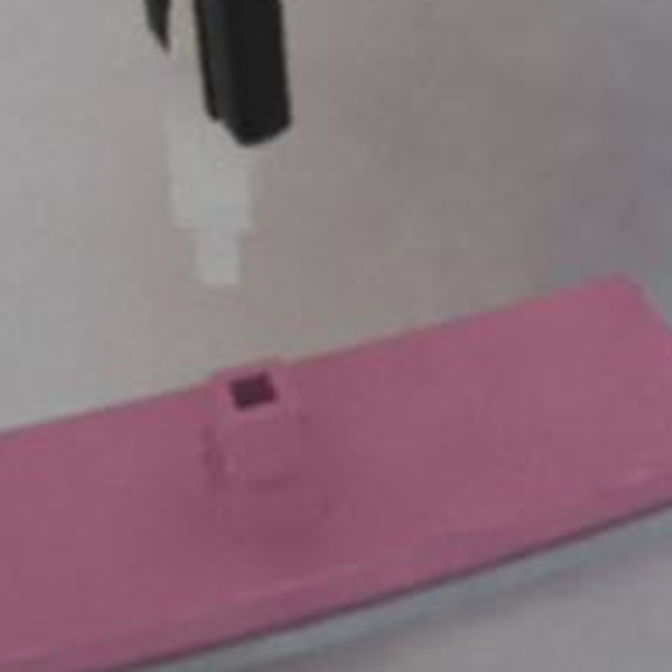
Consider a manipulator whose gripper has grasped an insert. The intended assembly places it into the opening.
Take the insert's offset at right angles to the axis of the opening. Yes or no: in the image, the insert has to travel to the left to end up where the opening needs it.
No
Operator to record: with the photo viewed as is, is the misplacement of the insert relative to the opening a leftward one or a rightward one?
Leftward
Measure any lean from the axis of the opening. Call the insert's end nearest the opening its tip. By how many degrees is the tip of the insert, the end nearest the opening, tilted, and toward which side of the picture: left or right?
3° to the left
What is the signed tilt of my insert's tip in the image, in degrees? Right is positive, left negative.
-3°
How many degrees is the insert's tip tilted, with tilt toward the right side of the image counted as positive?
-3°
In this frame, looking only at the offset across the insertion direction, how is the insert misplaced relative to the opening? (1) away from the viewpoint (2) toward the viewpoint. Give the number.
1
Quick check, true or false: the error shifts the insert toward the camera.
False
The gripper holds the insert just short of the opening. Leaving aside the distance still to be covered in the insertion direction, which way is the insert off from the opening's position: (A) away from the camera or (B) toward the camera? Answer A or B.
A
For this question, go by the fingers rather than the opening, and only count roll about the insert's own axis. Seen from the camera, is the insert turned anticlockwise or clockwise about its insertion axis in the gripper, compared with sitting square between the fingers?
Clockwise
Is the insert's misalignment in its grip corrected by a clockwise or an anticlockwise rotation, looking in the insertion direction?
Anticlockwise
